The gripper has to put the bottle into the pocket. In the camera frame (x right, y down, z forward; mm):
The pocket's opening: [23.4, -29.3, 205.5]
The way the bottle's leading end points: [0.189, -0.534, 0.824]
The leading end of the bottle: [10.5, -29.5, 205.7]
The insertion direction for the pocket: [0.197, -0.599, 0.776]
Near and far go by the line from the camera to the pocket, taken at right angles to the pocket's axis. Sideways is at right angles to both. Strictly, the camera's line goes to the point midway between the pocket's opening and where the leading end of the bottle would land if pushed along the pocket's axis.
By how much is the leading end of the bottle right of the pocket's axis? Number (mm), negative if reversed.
-12
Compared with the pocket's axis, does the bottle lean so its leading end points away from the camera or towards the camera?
Away
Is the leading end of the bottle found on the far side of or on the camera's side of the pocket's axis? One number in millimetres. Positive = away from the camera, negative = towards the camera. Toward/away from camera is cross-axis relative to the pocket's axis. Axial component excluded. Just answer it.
2
